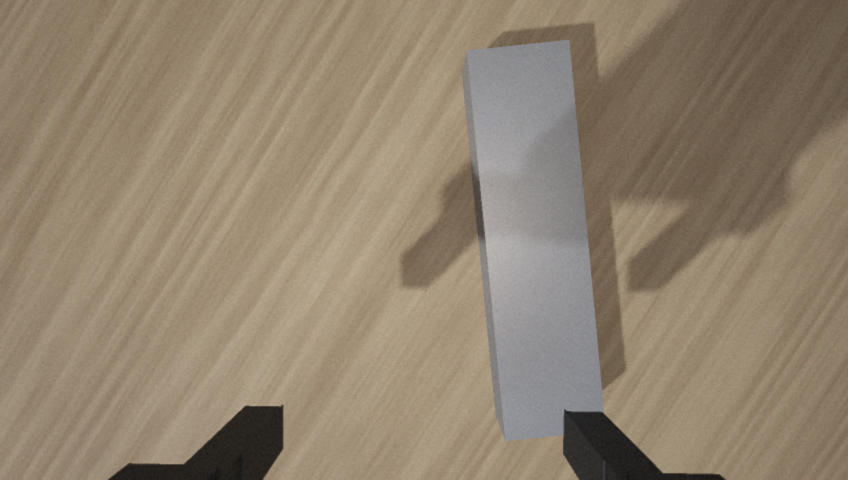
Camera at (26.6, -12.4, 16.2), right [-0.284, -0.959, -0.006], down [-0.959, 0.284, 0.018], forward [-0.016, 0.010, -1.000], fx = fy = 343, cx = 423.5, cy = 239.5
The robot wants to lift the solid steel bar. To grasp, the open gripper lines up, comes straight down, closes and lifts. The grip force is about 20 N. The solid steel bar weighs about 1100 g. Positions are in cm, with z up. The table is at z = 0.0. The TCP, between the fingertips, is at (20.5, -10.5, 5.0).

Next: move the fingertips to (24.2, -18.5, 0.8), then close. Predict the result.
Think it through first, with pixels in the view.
Open fingertips: (470, 244) and (676, 247)
Their height above the table: 0.8 cm
Way in: clear.
The fingers overlap it by 1.2 cm from their tips.
Width at the pads: 4.2 cm
Once gripped, the pads press on it head-on.
Weight: about 1100 g
Center of mass: (529, 241), 0.2 cm horizontally from the middle of where it's gripped
The pads can hold that.
Answer: It's held firmly, and lifts cleanly.

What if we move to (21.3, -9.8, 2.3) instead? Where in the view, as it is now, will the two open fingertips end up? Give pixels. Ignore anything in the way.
(290, 376) and (515, 380)
